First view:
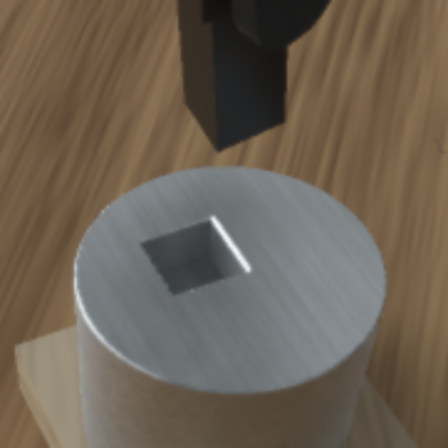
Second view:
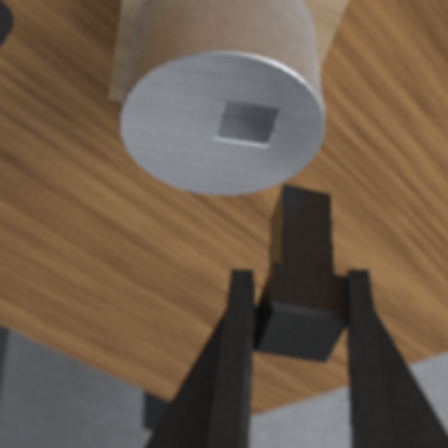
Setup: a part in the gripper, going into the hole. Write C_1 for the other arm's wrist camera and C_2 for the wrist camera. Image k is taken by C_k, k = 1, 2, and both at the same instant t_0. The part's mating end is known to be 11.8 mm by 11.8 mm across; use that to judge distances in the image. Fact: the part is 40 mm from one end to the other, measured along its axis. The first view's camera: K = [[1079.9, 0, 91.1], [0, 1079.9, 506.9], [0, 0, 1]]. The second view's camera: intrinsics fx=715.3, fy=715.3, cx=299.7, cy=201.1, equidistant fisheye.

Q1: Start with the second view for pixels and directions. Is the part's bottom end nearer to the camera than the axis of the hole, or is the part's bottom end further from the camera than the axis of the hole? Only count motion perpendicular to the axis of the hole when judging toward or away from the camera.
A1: Further
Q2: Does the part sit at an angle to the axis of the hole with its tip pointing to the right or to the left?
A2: Right
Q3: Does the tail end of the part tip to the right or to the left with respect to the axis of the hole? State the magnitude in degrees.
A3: 3 deg left
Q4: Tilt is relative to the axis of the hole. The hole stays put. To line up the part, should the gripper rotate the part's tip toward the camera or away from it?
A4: Rotate the tip 11° toward the camera.
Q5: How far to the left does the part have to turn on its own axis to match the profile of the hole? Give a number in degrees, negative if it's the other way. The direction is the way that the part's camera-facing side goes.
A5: 0
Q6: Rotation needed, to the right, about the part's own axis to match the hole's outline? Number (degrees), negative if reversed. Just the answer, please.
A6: 0
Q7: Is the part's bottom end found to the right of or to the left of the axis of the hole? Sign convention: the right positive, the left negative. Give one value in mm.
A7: 11.4
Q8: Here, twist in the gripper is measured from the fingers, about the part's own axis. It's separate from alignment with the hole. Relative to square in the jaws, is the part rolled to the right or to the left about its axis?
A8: Right
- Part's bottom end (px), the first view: [234, 112]
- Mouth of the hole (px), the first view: [193, 254]
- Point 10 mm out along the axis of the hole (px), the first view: [196, 205]
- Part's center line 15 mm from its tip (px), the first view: [232, 38]
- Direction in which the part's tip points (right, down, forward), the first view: [0.14, 0.38, 0.91]
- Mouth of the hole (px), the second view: [247, 124]
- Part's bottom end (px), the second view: [300, 206]
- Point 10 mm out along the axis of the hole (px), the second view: [248, 156]
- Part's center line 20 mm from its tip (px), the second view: [300, 266]
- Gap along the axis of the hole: 10.4 mm
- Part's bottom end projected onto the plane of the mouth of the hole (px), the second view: [297, 173]
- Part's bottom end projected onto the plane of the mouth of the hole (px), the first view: [229, 165]
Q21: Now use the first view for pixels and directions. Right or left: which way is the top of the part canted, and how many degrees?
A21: Left, 5 degrees
